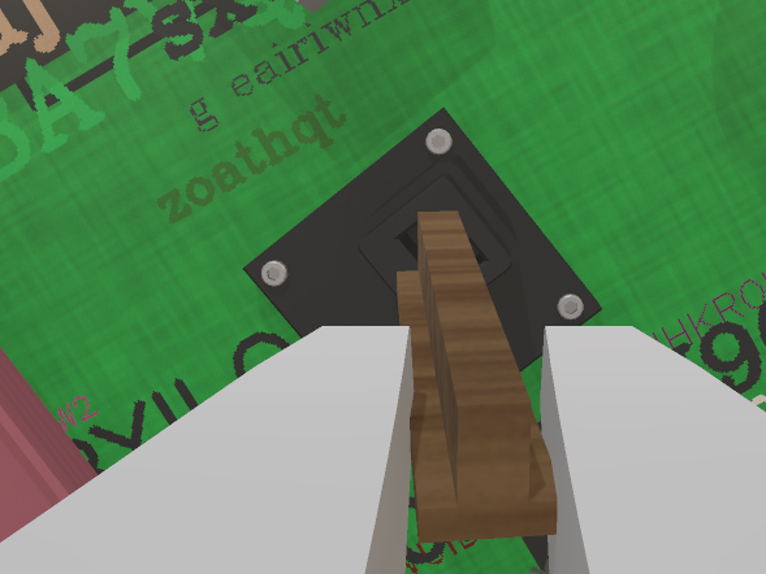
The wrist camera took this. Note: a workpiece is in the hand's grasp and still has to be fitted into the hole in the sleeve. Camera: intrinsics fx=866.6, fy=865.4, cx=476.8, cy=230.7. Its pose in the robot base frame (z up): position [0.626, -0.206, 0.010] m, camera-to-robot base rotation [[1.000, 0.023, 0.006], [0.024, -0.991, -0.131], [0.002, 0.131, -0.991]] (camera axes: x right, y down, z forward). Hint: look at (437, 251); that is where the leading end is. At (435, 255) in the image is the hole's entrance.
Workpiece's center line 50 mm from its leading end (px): (486, 445)

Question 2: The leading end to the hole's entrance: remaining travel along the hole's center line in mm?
Unclear when looking along the axis: roughly 29 to 45 mm. A look from the side would settle it.
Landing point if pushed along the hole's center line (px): (446, 219)

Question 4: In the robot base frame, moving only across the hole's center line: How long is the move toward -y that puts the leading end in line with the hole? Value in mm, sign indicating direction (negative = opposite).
+6.2

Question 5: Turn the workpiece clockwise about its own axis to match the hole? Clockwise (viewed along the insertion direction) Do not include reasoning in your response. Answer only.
No

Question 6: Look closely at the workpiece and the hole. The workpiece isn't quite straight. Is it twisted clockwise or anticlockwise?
clockwise

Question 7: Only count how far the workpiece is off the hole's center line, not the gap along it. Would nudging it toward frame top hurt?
Yes

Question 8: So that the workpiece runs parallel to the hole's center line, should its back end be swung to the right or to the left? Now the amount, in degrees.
Left, 7°

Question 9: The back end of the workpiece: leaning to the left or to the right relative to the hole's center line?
Right

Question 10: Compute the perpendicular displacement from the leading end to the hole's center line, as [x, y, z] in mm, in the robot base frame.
[-1.8, -6.2, 0.0]

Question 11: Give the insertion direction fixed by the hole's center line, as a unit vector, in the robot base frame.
[0.00, 0.00, -1.00]

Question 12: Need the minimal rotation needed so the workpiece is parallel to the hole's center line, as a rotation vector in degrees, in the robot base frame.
[-8, -7, 0]

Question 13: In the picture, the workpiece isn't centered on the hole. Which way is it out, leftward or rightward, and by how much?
Rightward, 2.0 mm

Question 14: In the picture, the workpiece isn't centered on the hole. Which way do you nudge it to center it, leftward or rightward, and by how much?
Leftward, 2.0 mm

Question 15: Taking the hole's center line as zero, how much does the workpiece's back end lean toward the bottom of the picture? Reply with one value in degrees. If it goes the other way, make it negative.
+8

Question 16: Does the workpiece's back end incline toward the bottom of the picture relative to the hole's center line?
Yes
